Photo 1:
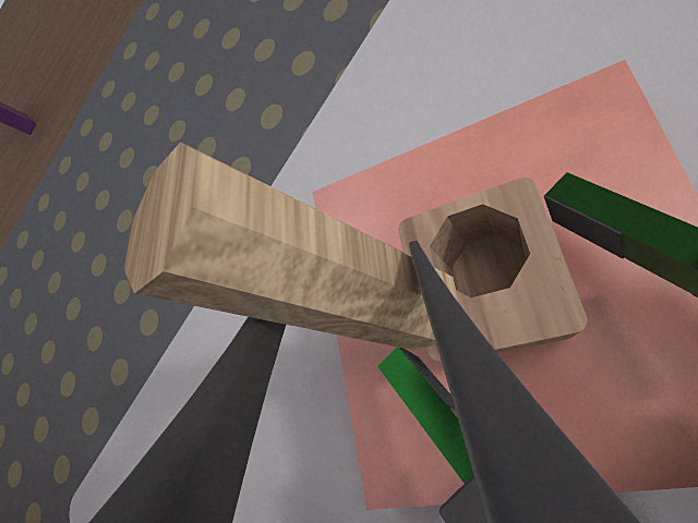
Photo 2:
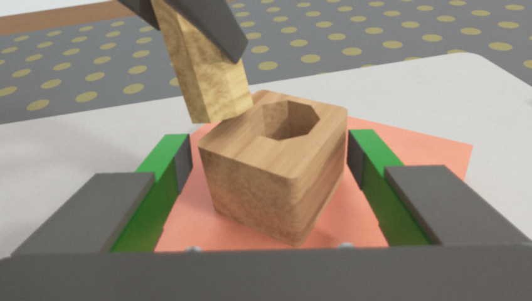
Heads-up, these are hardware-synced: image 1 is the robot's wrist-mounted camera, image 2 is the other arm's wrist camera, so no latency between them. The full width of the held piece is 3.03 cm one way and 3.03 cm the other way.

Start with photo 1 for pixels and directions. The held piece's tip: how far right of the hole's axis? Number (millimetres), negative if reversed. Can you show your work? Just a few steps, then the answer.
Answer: Bottom at [420, 306], hole at [476, 250]
Gap along the axis ≈ 7.5 mm
Pushed straight in, it lands at [425, 308]
Its miss has a component of 54.7 px left
Scale that way ≈ 2.64 px/mm
Offset = 54.7 / 2.64 = 20.7 mm
=> -20.7
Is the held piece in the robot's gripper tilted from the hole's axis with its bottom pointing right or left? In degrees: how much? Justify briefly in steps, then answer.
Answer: Bottom at [420, 306]
50 mm back along its center line: [323, 272]
If it were straight, that would be at [368, 283]
The difference has a component of 49.0 px left
At about 3.31 px/mm, that's 49.0 / 3.31 = 14.8 mm
Its tail end leans asin(14.8 / 50) = 17° that way, so its bottom points right
=> 17° right
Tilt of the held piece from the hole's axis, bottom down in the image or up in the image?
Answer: Down
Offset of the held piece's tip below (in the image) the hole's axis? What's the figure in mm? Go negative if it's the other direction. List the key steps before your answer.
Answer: Bottom at [420, 306], hole at [476, 250]
Gap along the axis ≈ 7.5 mm
Pushed straight in, it lands at [425, 308]
Its miss has a component of 53.9 px down in the image
Scale that way ≈ 2.55 px/mm
Offset = 53.9 / 2.55 = 21.1 mm
=> 21.1
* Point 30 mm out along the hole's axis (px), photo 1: [463, 226]
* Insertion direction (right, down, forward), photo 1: [0.43, 0.22, 0.87]
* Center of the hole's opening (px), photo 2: [283, 118]
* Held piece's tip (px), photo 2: [222, 111]
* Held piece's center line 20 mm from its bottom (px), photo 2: [210, 72]
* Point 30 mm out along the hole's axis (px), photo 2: [279, 63]
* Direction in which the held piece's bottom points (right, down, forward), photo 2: [0.24, 0.90, 0.36]
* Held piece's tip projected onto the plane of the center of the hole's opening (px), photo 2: [224, 124]
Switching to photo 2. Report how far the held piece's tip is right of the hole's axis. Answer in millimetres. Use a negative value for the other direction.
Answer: -29.6
